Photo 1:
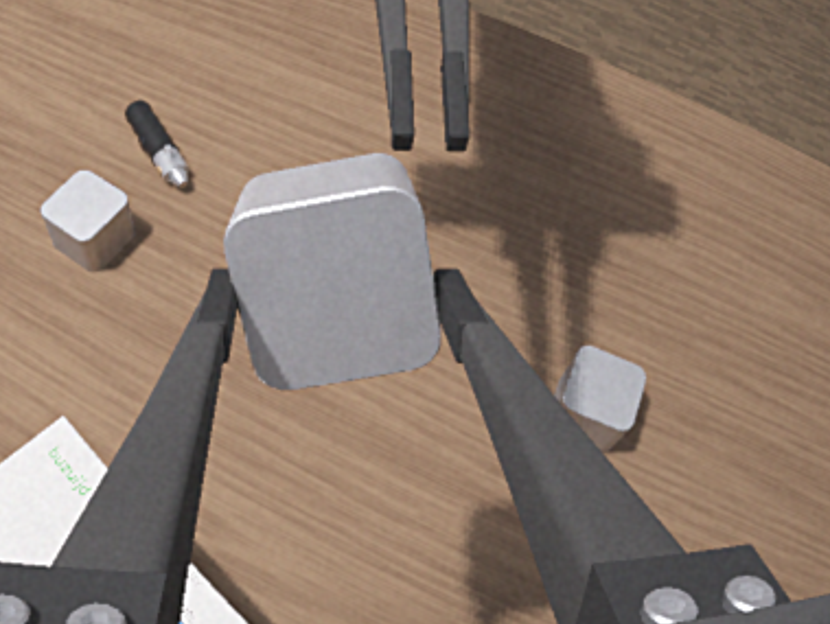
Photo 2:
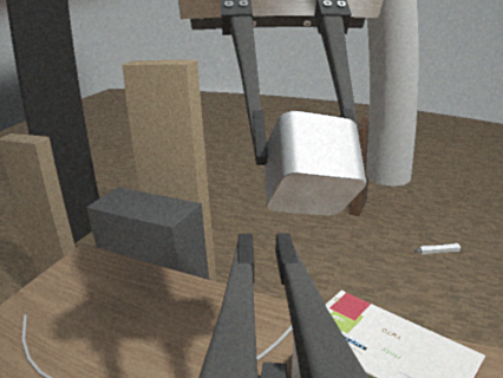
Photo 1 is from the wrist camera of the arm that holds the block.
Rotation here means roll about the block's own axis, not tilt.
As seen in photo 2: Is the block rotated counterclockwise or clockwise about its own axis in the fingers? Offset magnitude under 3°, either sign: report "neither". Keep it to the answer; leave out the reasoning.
clockwise

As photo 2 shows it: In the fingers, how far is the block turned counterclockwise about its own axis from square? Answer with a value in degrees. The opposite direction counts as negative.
-12
